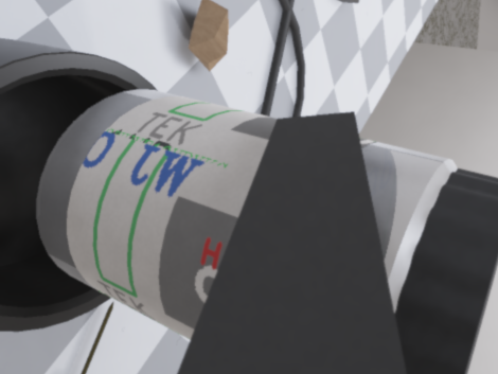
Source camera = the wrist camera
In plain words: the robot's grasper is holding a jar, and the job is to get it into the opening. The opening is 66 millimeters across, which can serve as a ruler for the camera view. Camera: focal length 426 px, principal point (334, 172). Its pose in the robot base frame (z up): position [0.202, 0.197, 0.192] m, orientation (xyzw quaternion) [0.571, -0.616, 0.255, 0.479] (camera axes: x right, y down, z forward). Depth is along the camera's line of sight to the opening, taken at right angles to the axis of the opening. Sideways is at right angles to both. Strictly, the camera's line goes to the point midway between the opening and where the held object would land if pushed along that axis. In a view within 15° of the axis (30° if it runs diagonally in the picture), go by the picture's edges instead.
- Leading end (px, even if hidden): (135, 186)

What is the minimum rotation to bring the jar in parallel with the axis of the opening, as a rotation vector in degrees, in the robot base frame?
[0, 1, 0]
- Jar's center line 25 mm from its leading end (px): (199, 210)

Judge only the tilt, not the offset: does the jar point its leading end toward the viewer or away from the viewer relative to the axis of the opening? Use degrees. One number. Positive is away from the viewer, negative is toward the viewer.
-1
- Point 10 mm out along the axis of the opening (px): (104, 204)

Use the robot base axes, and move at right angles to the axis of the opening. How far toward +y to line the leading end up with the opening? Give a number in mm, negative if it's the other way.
11.3

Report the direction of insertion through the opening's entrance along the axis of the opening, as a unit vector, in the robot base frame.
[0.00, 0.00, -1.00]
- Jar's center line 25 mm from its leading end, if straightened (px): (199, 209)

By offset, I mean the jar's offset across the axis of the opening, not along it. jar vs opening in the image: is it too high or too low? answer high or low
high
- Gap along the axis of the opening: 8.1 mm
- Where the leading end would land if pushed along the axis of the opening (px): (117, 179)
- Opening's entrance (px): (81, 194)

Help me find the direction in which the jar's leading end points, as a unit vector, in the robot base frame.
[0.01, 0.01, -1.00]

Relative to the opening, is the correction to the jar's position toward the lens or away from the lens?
Toward the lens
